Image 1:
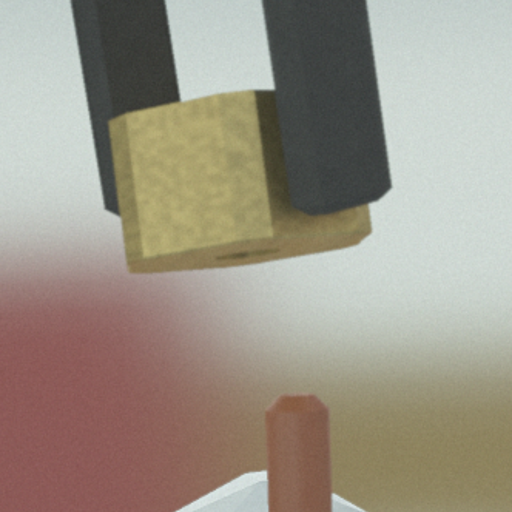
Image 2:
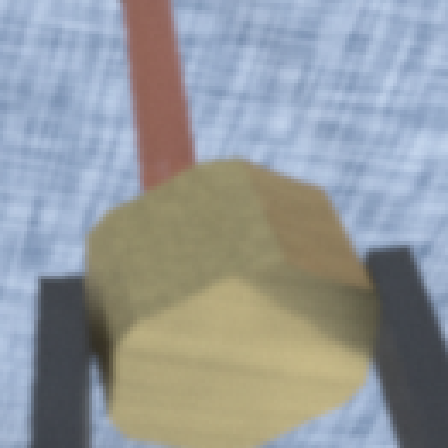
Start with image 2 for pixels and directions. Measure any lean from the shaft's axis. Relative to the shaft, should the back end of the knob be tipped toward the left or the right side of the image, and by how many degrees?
Toward the left side, 8 degrees
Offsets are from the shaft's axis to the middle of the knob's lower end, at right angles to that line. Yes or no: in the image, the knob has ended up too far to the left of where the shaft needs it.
No
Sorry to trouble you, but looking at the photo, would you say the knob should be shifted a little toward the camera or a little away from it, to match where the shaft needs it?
away
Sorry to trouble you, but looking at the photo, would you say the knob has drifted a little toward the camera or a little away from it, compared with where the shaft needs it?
toward
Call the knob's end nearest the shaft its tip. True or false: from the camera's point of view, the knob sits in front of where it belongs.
True
